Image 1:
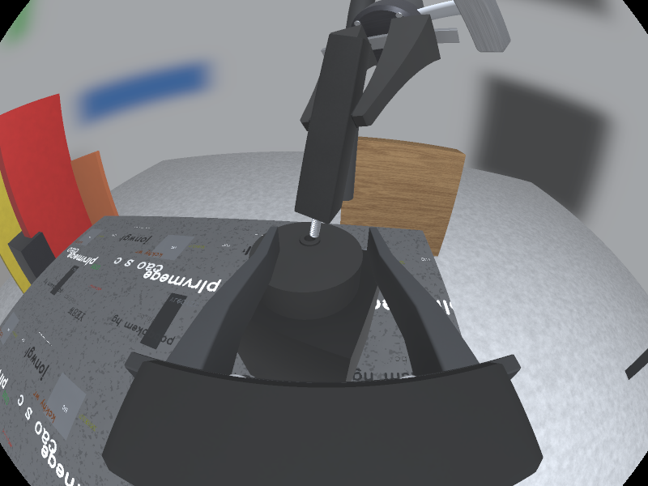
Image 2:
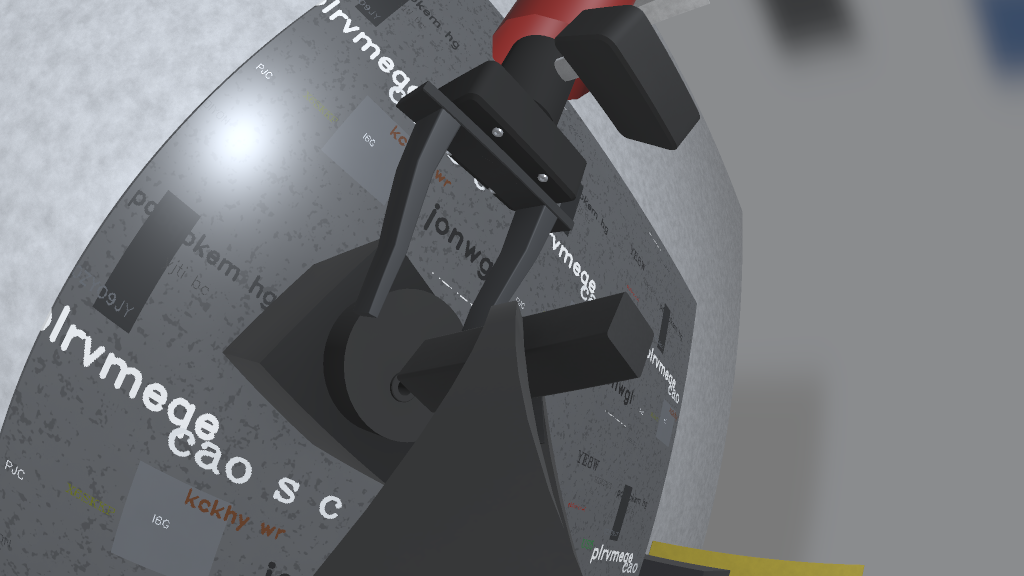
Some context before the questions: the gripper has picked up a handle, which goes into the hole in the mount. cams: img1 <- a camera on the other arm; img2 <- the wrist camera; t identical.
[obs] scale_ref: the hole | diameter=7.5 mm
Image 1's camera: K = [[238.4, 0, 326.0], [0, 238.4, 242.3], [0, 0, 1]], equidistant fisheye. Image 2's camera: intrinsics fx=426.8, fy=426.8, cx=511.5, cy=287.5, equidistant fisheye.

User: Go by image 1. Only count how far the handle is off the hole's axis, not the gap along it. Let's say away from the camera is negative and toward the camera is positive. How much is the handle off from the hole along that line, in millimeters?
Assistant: +2.9 mm
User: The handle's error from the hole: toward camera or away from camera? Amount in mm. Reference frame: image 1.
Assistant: Toward camera, 2.9 mm.
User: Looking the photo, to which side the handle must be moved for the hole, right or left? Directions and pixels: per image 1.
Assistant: Left
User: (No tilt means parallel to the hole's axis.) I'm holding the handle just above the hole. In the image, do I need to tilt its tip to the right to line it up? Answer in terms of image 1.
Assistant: Yes
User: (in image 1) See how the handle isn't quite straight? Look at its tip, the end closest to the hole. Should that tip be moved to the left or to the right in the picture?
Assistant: Right
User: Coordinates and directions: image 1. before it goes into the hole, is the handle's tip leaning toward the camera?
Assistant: no
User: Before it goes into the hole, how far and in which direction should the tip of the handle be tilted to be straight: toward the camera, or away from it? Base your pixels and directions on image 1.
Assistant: 7° toward the camera
